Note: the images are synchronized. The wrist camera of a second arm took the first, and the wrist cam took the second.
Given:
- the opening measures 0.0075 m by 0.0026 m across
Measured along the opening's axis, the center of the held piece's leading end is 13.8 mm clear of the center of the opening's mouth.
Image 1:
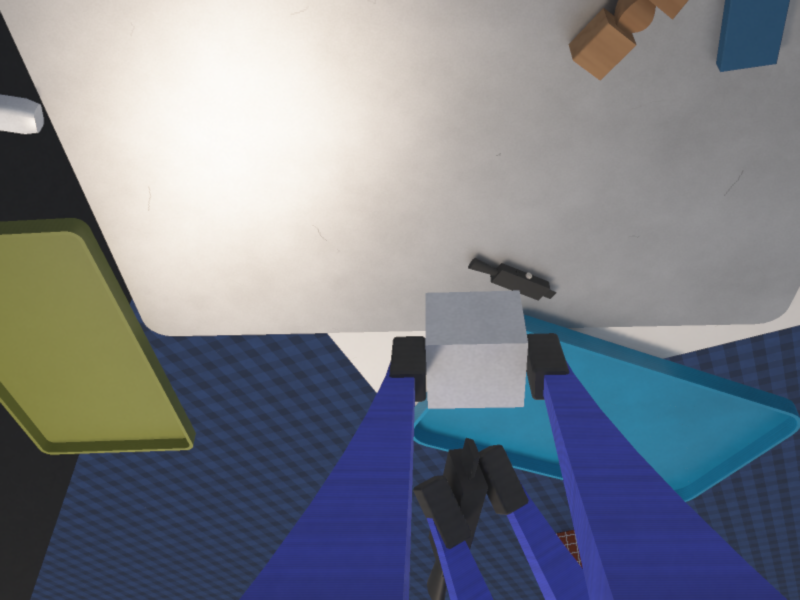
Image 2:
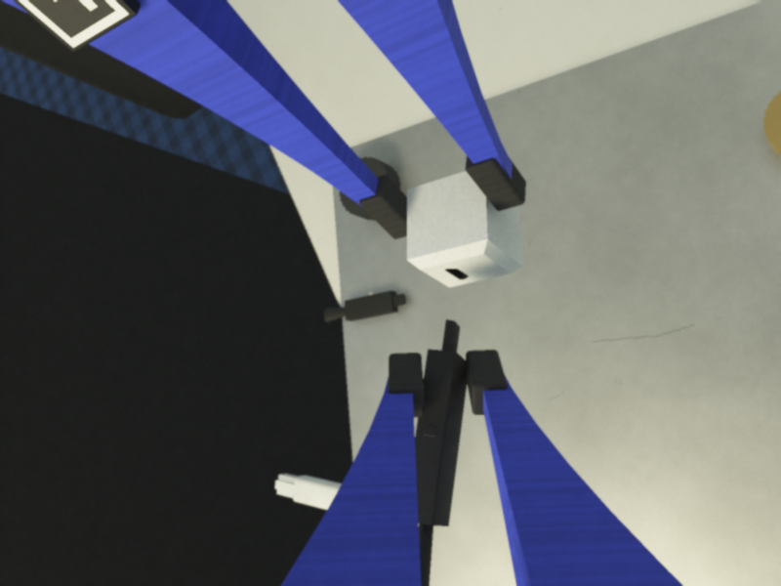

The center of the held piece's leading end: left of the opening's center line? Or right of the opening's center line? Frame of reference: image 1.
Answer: right
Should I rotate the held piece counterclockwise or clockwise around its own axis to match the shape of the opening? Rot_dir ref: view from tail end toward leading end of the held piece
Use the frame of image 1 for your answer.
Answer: counterclockwise
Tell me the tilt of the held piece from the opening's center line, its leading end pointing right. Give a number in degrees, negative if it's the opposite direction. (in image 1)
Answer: 10
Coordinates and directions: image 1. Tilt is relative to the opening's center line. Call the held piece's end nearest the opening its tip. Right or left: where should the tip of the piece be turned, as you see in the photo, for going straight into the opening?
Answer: left
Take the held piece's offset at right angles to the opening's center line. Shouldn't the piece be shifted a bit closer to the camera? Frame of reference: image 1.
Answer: No
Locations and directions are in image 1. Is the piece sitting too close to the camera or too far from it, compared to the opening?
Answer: Too close
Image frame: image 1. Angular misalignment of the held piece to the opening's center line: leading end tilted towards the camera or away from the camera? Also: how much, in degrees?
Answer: away, 1 deg
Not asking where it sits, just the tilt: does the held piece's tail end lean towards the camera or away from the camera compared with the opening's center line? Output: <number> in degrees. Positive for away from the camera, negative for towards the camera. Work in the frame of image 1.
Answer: -1
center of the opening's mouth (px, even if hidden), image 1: (464, 385)
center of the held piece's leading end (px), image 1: (473, 447)
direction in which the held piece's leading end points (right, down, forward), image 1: [0.12, -0.79, -0.60]
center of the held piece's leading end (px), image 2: (453, 323)
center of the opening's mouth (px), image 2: (457, 273)
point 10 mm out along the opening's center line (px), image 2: (458, 315)
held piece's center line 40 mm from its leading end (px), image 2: (427, 518)
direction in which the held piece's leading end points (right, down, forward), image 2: [0.15, -0.95, 0.26]
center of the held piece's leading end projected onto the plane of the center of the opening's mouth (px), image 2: (452, 263)
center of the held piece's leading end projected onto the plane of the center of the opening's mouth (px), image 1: (474, 404)
